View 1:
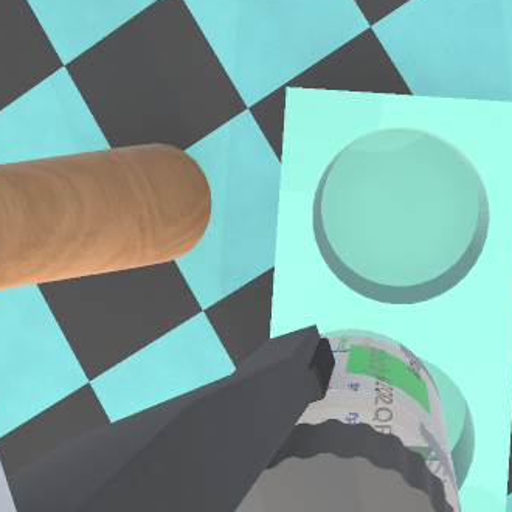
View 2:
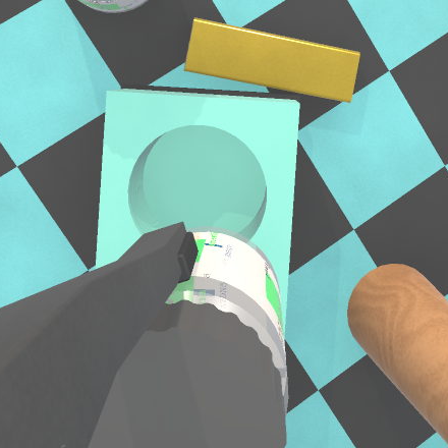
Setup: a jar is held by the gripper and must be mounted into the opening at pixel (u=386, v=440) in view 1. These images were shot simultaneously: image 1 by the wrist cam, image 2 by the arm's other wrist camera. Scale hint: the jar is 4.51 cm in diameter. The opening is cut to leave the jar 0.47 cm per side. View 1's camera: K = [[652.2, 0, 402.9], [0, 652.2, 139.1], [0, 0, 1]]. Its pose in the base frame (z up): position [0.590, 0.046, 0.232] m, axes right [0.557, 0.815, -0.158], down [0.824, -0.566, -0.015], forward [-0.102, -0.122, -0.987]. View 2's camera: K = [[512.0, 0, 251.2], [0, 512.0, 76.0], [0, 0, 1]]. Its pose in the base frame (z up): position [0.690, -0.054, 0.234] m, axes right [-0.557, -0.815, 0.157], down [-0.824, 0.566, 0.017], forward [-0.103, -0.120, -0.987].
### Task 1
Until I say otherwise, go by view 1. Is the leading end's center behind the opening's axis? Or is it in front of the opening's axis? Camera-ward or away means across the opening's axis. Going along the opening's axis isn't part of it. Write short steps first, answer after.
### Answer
View 1: leading end at (351, 417), opening at (386, 440)
View 2: leading end at (208, 295), opening at (197, 194)
Let g be the gap along the axis, d the offset away from view 1's camera, and s the offset to the right in view 1
s ≈ -10.0 mm
In view 1 it looks -5.0 mm out along the axis: 0.41 g + 0.91 d + 0.05 s = -5.0
In view 2 it looks 25.8 mm out along the axis: 0.26 g - 0.89 d + 0.38 s = 25.8
Solving: g = 38.1 mm, d = -22.1 mm
So: In front

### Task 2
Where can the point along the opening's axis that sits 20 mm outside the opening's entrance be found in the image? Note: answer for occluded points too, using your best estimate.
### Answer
(385, 473)

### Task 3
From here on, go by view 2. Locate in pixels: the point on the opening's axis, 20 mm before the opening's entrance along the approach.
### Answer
(190, 208)

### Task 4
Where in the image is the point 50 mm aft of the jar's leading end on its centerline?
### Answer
(185, 394)

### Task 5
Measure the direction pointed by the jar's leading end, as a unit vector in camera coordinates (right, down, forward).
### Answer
[0.02, -0.01, 1.00]

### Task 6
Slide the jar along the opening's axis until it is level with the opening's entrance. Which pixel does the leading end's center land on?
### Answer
(218, 253)

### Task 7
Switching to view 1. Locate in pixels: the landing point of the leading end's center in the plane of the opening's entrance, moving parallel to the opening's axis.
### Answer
(359, 365)

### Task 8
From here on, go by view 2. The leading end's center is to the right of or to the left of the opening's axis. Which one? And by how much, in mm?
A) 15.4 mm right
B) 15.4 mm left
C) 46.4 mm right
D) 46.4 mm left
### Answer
A

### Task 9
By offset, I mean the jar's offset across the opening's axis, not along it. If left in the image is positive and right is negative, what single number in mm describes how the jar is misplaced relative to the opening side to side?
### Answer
-15.4 mm
